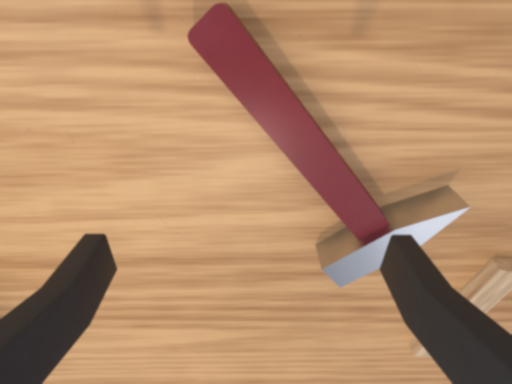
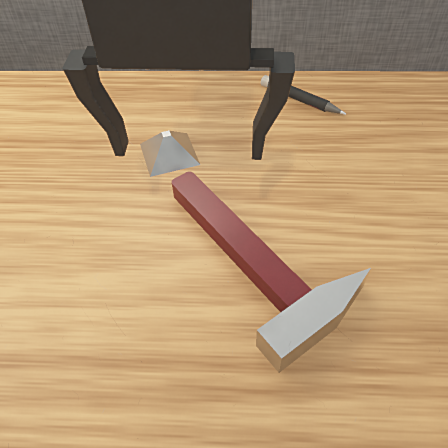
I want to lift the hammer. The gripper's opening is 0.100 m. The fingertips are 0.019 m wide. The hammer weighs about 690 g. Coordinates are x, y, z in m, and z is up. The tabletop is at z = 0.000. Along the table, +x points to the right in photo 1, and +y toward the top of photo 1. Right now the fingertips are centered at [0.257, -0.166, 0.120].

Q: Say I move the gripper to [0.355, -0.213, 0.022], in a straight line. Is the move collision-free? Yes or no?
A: No

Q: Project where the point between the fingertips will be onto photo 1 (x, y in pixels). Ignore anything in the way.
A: [386, 201]

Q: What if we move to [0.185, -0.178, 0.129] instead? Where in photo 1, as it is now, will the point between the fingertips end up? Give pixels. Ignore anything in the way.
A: [52, 296]

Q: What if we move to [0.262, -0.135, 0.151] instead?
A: [270, 248]

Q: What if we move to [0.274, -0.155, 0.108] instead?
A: [294, 207]

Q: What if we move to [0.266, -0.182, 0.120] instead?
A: [273, 281]
